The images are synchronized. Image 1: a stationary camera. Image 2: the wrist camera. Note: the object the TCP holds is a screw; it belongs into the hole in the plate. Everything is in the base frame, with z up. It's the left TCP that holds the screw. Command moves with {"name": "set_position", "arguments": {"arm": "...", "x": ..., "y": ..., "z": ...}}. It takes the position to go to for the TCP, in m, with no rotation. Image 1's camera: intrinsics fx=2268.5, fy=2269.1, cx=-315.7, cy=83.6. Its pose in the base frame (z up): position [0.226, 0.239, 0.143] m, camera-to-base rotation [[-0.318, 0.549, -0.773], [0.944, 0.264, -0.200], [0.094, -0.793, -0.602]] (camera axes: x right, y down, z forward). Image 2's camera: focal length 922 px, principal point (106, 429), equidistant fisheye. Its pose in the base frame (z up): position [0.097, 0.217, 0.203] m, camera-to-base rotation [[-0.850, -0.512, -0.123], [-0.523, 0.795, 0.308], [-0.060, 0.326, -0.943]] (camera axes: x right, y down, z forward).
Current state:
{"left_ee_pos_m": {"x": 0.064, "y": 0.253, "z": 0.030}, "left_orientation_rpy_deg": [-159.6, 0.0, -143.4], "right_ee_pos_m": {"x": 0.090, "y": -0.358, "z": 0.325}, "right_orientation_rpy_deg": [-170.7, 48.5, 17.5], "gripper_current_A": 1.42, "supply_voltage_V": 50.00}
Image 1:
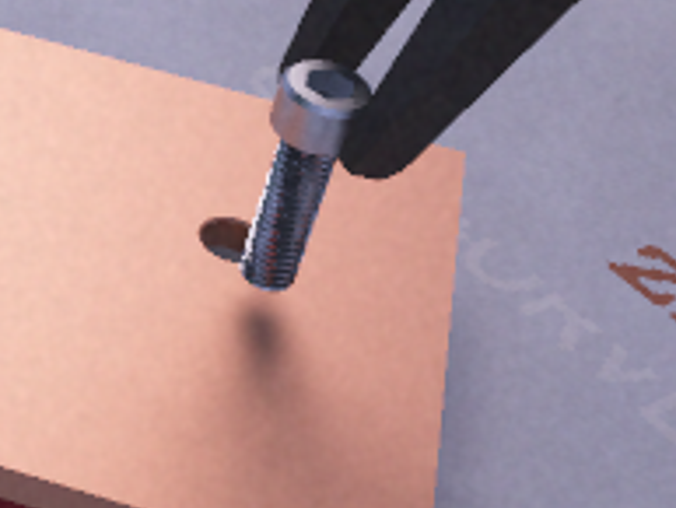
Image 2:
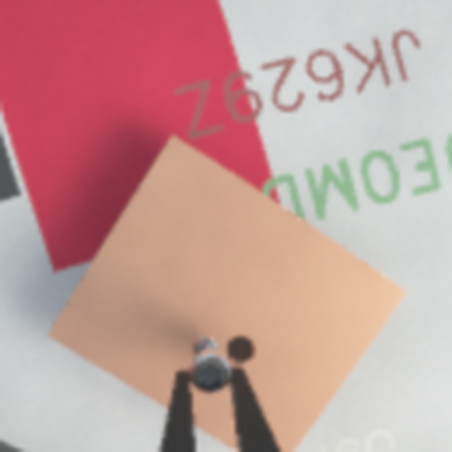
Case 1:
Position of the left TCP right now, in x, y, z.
{"x": 0.064, "y": 0.253, "z": 0.030}

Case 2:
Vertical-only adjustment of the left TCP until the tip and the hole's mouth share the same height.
{"name": "set_position", "arguments": {"arm": "left", "x": 0.064, "y": 0.253, "z": 0.027}}
